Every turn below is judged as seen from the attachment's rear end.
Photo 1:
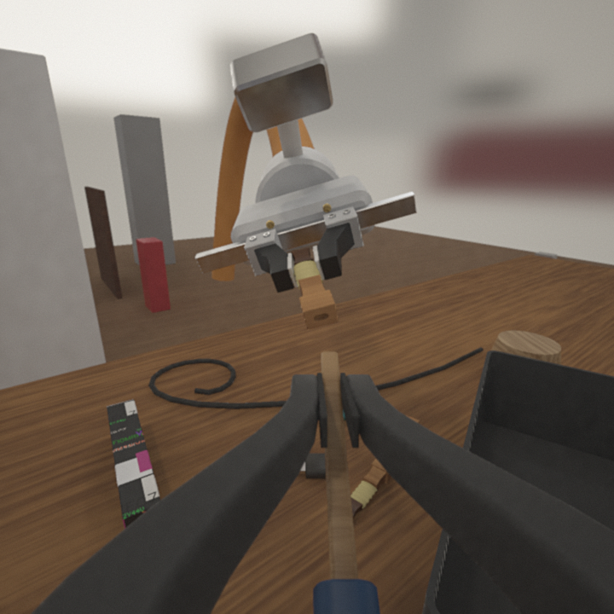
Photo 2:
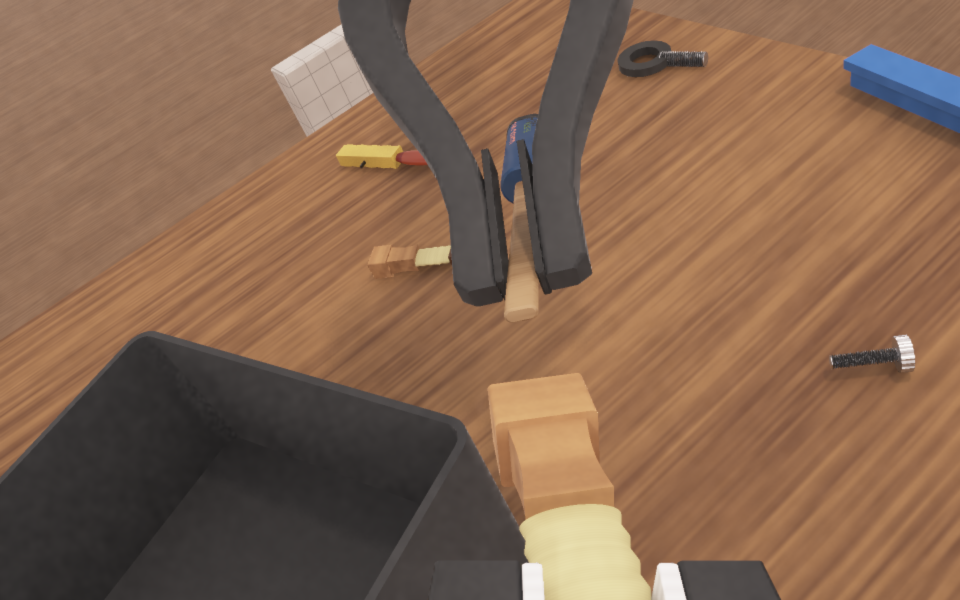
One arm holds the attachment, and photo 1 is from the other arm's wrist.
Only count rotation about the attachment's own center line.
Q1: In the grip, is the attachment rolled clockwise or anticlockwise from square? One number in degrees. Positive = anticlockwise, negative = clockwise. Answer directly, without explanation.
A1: 5

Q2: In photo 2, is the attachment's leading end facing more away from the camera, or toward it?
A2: Away

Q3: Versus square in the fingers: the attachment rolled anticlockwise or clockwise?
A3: Anticlockwise
